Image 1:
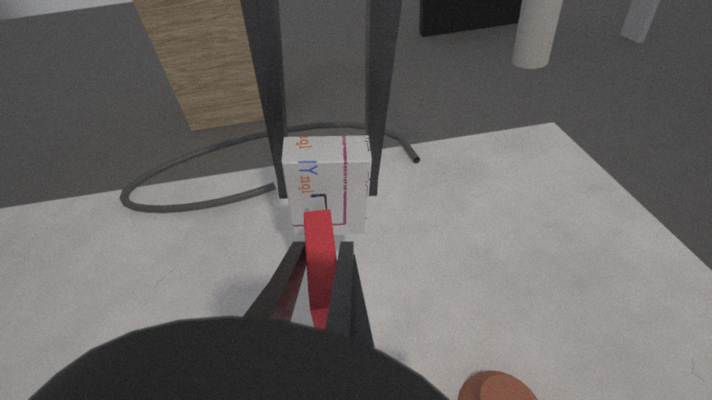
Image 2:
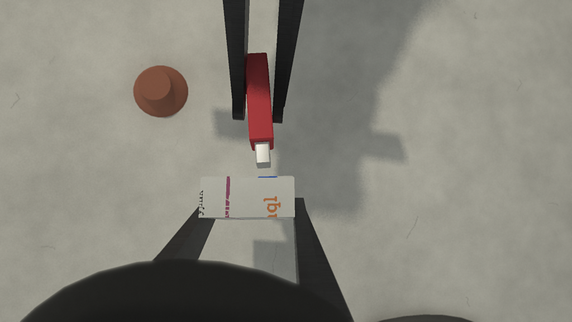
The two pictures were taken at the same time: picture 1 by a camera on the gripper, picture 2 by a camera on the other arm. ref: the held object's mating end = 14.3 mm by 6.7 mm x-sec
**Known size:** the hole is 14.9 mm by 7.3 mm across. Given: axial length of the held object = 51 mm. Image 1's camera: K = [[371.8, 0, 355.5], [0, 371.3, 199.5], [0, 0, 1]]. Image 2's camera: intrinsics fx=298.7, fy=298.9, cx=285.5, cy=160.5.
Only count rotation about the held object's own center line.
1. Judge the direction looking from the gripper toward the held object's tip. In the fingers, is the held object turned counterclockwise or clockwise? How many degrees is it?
0°
